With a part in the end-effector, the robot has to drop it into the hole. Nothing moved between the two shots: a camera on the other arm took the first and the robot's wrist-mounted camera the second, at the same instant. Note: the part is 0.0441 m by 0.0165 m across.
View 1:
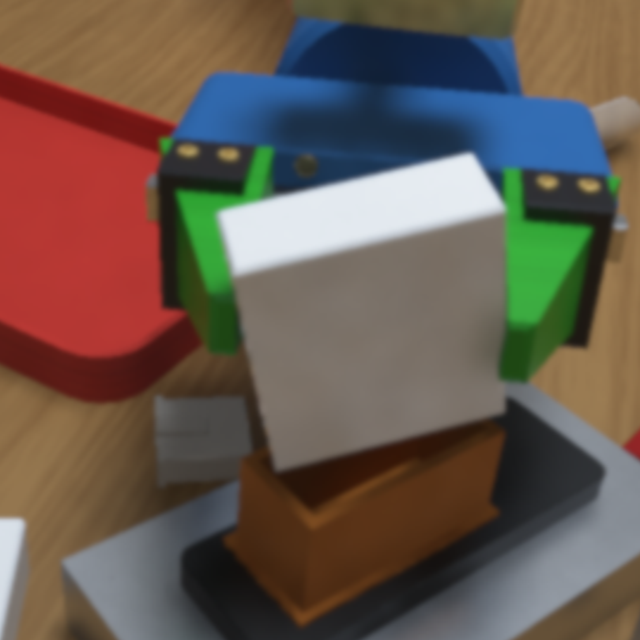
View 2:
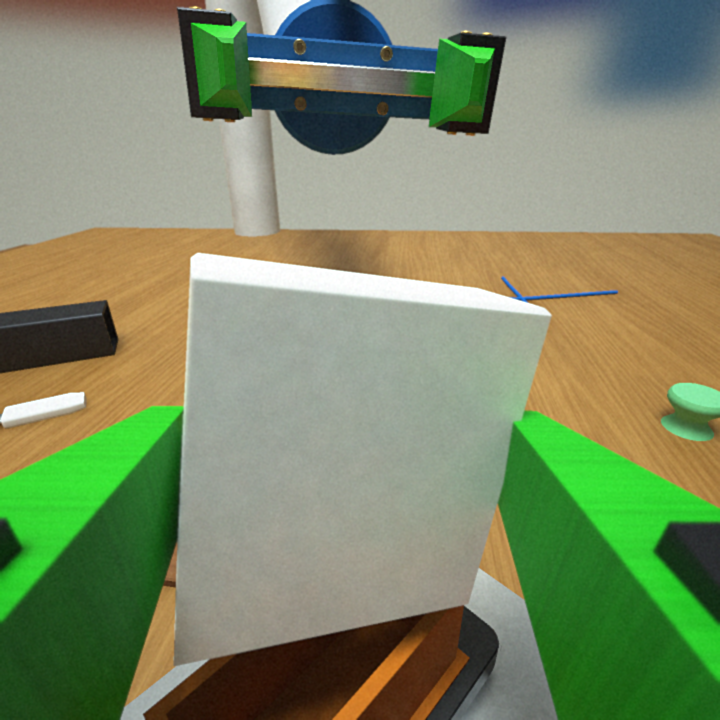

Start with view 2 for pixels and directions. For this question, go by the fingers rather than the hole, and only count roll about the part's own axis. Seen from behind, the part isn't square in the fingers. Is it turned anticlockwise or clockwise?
anticlockwise

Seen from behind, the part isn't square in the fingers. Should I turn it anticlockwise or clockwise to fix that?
clockwise

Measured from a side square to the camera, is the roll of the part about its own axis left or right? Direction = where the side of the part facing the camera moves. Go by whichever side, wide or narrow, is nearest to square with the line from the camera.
Right

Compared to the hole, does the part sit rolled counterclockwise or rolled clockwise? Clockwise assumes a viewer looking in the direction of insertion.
Clockwise

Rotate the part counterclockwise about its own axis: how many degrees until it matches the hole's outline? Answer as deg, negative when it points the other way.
+25

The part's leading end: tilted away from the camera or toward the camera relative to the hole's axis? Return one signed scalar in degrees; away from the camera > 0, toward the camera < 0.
-9

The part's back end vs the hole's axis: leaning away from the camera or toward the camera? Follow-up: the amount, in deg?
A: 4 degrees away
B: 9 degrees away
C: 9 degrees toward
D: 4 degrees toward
B

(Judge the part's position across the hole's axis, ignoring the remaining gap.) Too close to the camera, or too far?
Too far.

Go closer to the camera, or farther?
Closer.
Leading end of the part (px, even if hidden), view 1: x=380, y=412
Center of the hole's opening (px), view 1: x=377, y=443
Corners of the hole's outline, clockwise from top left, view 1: x=258, y=460, x=430, y=382, x=488, y=428, x=314, y=516
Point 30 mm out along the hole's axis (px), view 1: x=395, y=320
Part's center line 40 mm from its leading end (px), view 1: x=362, y=254
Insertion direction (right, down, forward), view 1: [-0.09, 0.83, 0.56]
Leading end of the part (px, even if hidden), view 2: x=324, y=589
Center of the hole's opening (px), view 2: x=323, y=643
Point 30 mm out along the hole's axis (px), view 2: x=312, y=511
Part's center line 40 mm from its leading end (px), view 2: x=364, y=352
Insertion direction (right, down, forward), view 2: [0.01, 0.89, 0.46]
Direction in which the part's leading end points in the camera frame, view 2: [-0.16, 0.95, 0.28]
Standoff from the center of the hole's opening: 10.1 mm
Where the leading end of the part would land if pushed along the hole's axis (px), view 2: x=327, y=628
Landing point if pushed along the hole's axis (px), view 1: x=374, y=451

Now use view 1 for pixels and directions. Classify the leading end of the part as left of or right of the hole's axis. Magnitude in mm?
Left, 0.4 mm
